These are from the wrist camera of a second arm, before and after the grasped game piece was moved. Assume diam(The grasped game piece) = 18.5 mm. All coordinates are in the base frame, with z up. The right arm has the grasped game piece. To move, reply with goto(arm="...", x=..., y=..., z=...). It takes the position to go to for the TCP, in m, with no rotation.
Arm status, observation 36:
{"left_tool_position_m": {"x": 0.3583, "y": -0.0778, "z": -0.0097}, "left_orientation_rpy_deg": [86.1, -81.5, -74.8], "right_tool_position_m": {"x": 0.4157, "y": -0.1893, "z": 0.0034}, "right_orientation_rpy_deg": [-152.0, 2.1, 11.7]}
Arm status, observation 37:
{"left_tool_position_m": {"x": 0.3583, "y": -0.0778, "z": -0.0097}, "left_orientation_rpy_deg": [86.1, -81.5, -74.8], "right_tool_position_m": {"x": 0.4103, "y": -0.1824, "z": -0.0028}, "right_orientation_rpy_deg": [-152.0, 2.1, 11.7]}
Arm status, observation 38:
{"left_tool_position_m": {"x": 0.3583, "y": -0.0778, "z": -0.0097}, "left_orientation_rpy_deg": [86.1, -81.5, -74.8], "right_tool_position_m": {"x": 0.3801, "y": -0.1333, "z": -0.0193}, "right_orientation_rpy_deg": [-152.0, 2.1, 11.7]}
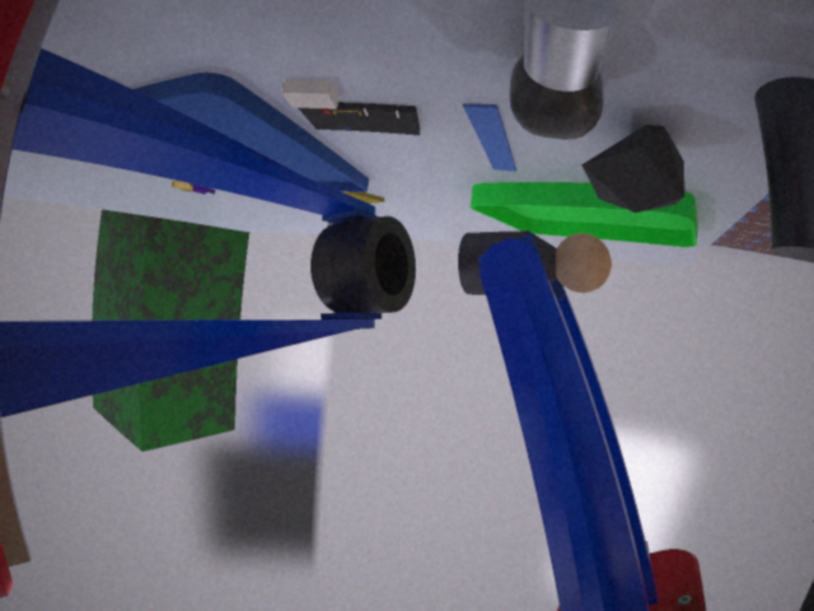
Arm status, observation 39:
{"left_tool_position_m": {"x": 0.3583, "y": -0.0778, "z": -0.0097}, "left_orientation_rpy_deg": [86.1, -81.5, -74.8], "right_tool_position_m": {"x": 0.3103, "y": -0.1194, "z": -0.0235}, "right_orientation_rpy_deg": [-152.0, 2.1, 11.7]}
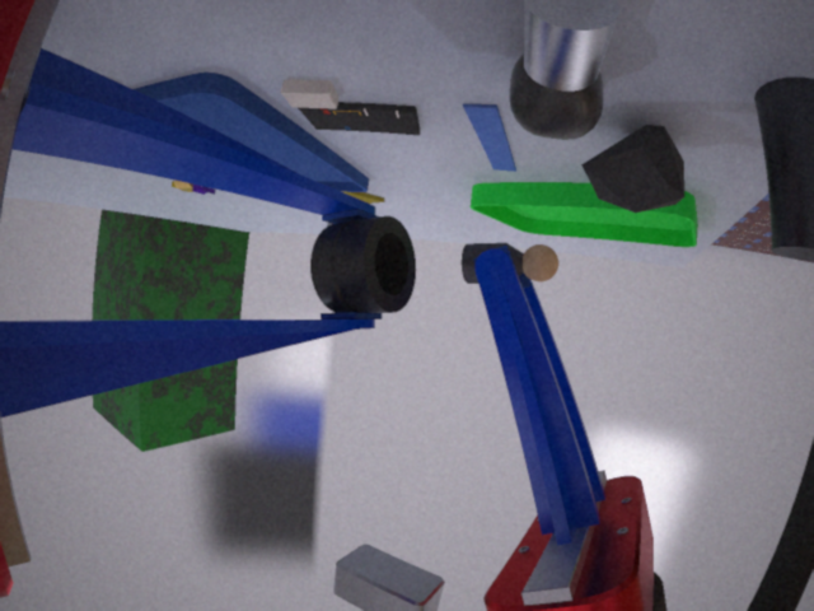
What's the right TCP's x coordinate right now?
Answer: 0.3103
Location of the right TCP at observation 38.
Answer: {"x": 0.3801, "y": -0.1333, "z": -0.0193}
